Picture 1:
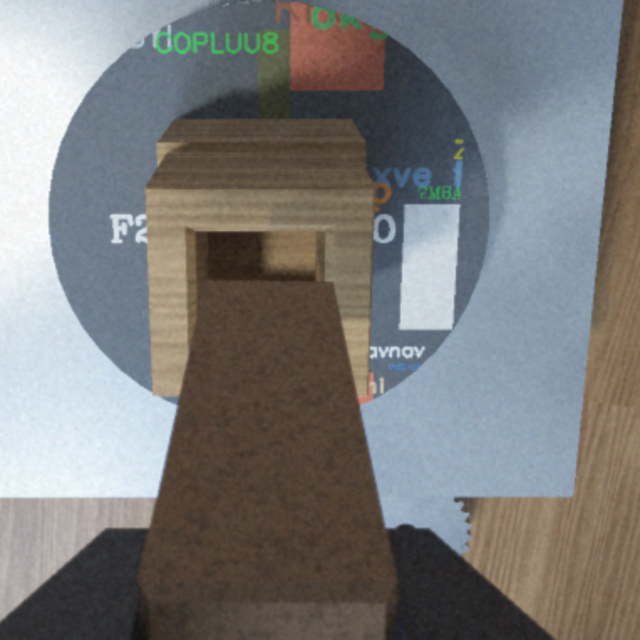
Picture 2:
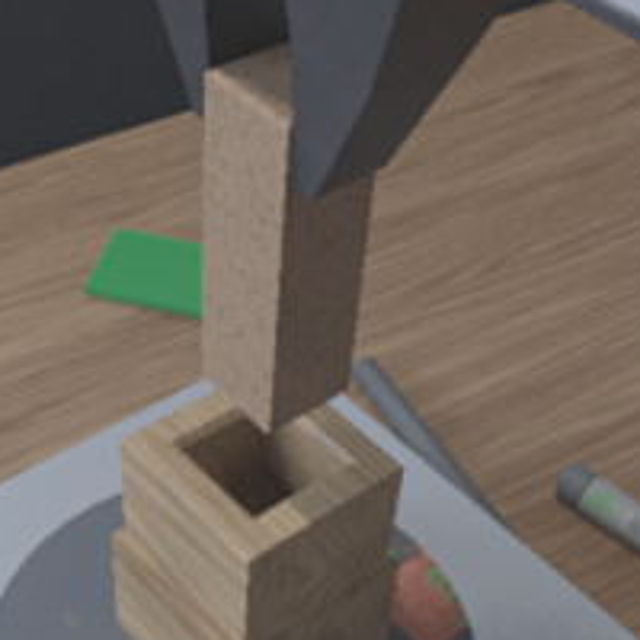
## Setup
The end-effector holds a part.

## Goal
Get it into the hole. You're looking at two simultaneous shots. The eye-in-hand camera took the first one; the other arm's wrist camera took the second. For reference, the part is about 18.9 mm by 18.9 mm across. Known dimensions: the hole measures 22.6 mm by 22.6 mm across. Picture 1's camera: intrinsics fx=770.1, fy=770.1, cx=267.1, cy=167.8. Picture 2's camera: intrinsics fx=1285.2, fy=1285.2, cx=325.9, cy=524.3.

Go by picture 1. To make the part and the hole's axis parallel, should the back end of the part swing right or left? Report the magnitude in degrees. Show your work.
Leading end at [269, 337]
50 mm back along its center line: [267, 585]
If it were straight, that would be at [270, 585]
The difference has a component of 2.4 px left
At about 11.31 px/mm, that's 2.4 / 11.31 = 0.2 mm
Its back end leans asin(0.2 / 50) = 0° that way
Answer: 0°
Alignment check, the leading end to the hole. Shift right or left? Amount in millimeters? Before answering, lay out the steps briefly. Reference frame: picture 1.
Leading end at [269, 337], hole at [260, 295]
Gap along the axis ≈ 17.9 mm
Pushed straight in, it lands at [268, 292]
Its miss has a component of 8.4 px right
Scale that way ≈ 5.73 px/mm
Offset = 8.4 / 5.73 = 1.5 mm
Answer: 1.5 mm left
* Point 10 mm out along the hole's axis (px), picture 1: [259, 319]
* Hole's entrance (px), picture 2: [262, 452]
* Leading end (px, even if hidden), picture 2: [275, 386]
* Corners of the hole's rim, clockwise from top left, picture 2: [180, 443], [270, 395], [345, 460], [254, 513]
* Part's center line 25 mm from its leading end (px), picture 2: [282, 276]
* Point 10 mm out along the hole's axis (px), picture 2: [265, 414]
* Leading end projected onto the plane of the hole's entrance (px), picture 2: [270, 455]
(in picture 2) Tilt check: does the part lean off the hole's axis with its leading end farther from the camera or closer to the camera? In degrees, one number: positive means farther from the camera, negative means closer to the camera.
0
